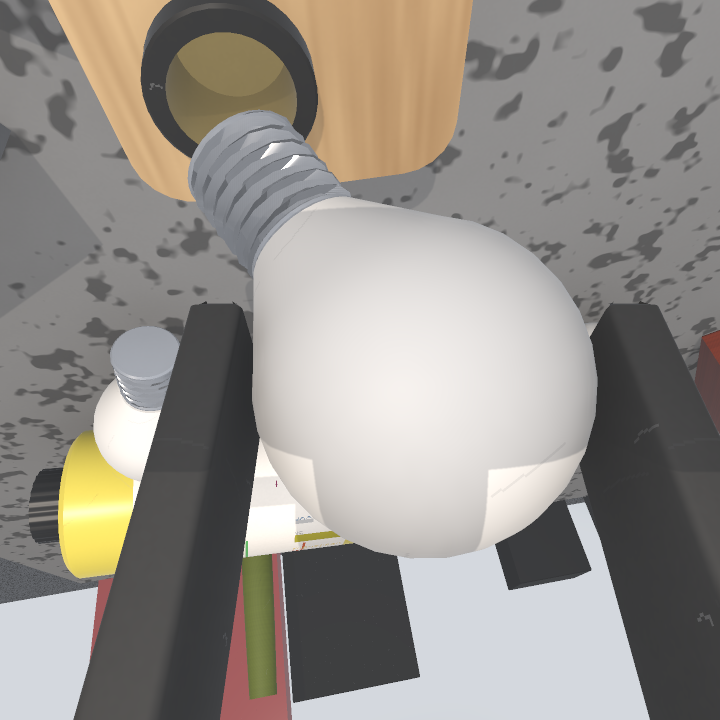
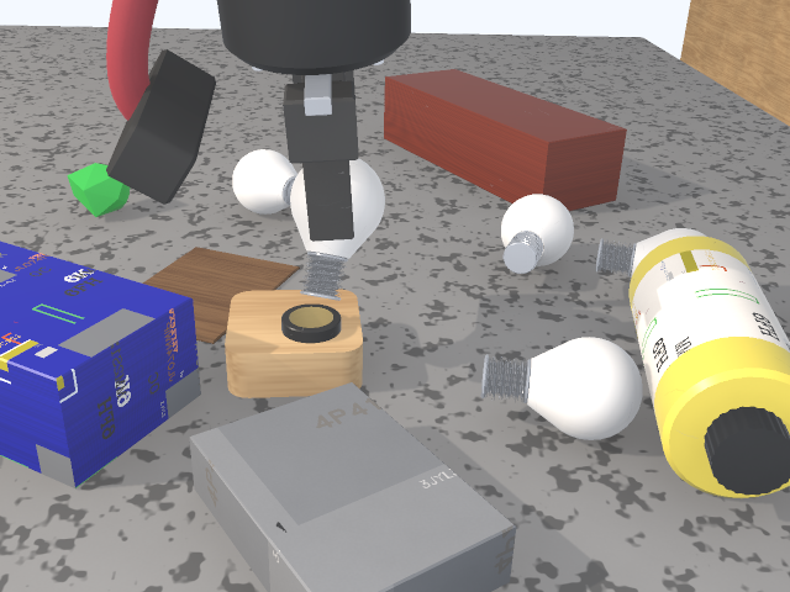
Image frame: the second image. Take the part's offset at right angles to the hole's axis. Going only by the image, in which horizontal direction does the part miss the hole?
Rightward

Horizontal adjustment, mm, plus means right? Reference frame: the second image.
-4 mm

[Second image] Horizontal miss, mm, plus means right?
4 mm

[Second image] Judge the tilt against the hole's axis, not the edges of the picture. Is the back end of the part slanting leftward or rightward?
It slants rightward.

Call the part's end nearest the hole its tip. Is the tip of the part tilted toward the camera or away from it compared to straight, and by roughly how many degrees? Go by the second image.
Toward the camera, 27.1°

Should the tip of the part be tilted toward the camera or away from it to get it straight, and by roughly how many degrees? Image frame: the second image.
Away from the camera, 27.1°

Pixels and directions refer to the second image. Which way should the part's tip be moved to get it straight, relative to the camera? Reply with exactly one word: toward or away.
away
